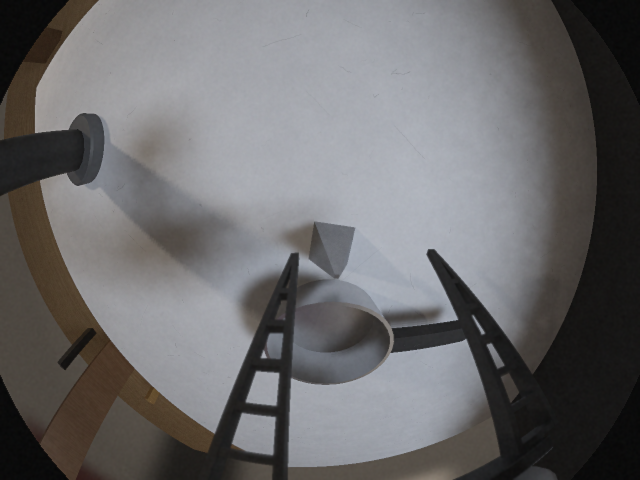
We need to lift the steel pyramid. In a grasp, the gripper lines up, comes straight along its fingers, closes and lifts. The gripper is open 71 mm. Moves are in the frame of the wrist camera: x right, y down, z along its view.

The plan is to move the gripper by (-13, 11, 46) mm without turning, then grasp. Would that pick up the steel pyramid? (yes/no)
yes

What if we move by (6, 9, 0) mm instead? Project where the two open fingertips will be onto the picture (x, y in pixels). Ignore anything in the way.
(310, 272) and (435, 267)

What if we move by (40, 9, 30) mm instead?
(363, 265) and (452, 260)

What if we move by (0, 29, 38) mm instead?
(304, 292) and (401, 288)

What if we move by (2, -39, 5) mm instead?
(303, 183) and (423, 185)
